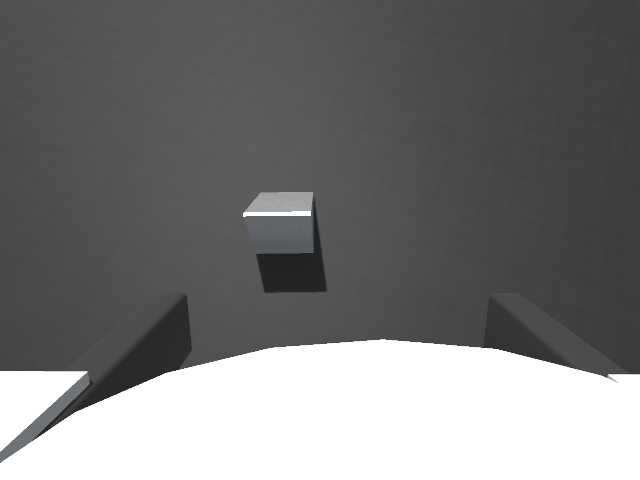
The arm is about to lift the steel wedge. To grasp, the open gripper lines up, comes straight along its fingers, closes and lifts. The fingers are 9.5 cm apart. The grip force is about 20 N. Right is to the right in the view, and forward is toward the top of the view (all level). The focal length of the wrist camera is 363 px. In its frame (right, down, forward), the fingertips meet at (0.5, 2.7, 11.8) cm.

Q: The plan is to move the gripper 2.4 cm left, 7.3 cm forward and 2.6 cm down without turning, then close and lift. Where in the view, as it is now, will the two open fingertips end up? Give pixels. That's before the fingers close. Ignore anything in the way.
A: (186, 194) and (379, 194)

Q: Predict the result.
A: It's held firmly, and lifts cleanly.

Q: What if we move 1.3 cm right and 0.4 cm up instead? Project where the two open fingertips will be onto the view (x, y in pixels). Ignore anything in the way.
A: (228, 316) and (530, 317)

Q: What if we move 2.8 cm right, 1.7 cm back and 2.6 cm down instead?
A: (281, 388) and (545, 390)

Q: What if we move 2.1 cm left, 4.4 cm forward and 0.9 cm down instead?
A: (166, 226) and (397, 226)

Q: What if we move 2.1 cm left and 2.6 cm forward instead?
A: (147, 252) and (409, 252)
